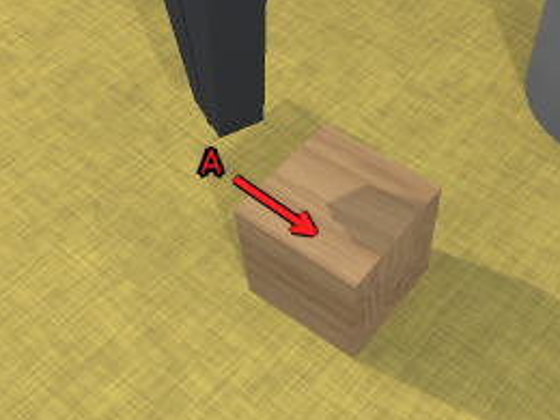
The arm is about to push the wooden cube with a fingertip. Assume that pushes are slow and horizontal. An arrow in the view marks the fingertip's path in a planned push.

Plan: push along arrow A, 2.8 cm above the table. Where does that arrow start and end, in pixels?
From (237, 180) to (312, 231)

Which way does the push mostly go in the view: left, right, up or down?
right

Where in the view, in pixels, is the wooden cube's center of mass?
(339, 242)

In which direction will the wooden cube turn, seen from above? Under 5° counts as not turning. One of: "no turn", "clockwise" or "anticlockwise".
anticlockwise
